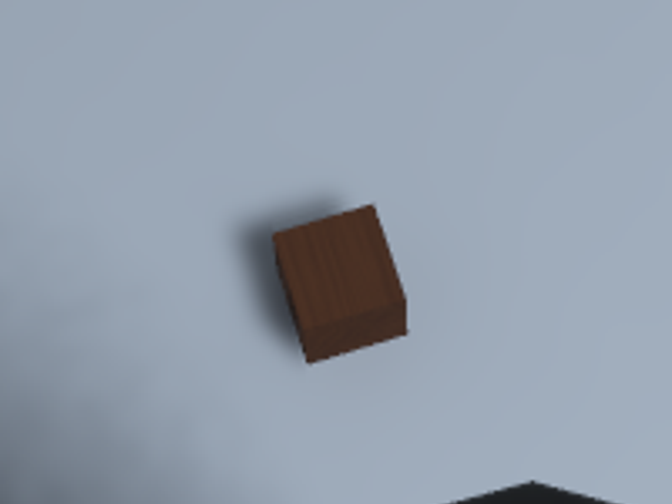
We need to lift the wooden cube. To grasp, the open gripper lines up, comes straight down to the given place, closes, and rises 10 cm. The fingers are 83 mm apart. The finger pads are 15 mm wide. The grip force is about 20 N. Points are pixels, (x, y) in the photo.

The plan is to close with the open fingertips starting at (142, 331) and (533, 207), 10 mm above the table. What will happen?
It's held firmly, and lifts cleanly.
